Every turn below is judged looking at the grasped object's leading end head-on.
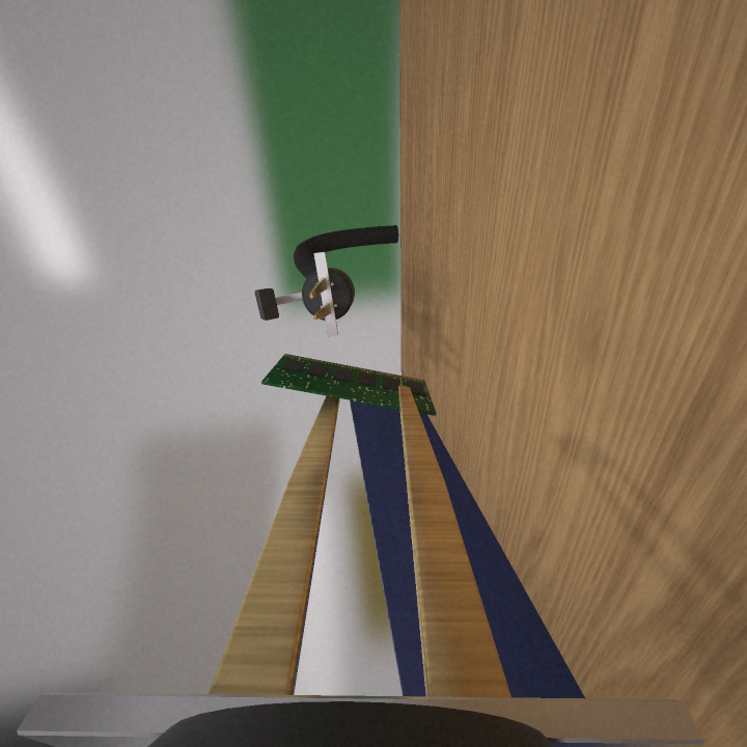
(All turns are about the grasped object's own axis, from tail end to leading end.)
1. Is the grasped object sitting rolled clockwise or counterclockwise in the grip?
counterclockwise
